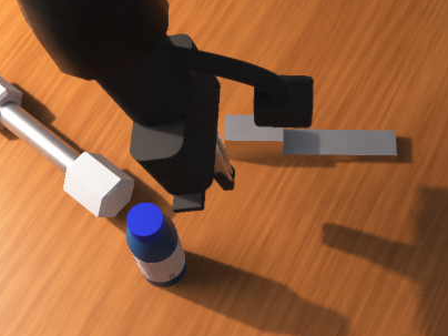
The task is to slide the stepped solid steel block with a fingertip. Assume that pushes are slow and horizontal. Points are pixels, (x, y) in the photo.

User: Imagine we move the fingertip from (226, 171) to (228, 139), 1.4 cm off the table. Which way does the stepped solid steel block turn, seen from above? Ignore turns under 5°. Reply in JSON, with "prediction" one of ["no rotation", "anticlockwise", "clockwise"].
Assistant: {"prediction": "clockwise"}

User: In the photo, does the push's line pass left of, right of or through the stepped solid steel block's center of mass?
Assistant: Left of it

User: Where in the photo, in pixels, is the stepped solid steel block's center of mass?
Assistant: (287, 140)

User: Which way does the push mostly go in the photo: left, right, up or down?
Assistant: up
